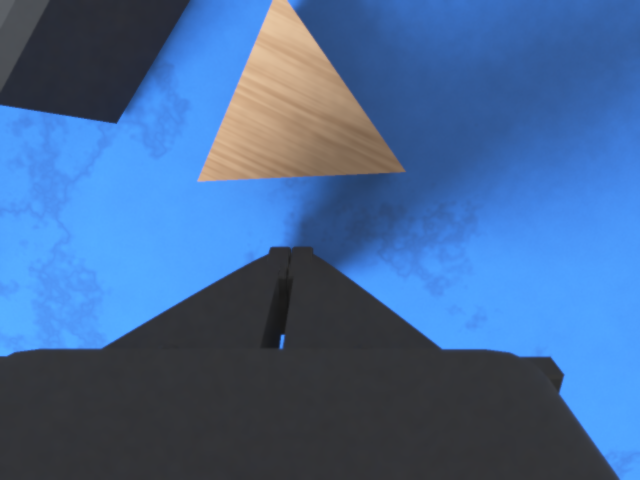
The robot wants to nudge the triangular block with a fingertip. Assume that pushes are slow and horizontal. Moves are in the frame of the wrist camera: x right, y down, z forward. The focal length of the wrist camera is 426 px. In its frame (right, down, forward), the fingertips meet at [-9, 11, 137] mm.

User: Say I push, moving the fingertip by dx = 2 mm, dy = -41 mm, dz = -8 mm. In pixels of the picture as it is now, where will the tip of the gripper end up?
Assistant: [296, 139]

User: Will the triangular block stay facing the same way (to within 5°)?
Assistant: Yes

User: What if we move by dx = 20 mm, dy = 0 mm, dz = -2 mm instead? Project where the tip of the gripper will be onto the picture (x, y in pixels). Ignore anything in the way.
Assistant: [353, 273]
